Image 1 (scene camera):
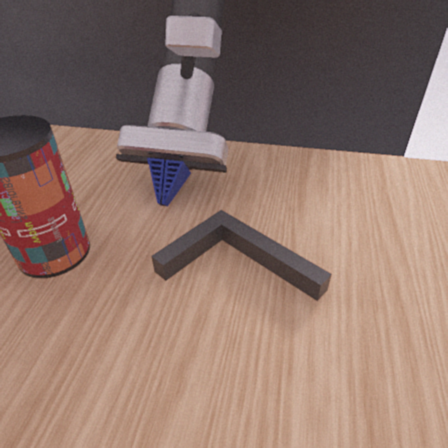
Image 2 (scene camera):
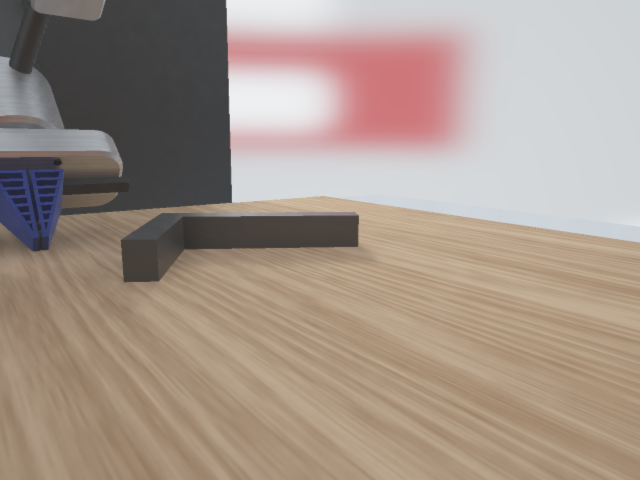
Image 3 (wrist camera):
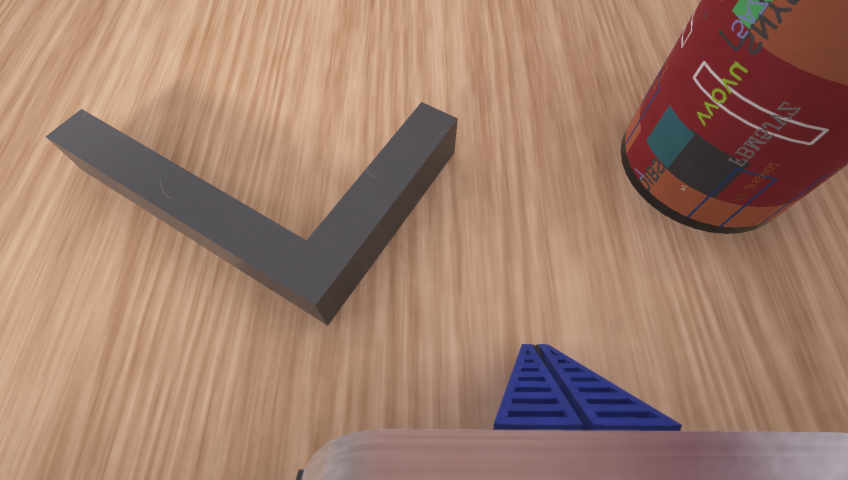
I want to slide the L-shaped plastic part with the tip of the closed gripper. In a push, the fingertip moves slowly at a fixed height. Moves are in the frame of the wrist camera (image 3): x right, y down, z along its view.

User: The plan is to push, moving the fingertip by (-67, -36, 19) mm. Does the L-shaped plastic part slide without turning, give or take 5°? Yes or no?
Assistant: Yes

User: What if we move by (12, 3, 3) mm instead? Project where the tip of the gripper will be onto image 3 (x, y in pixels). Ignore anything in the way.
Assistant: (566, 367)
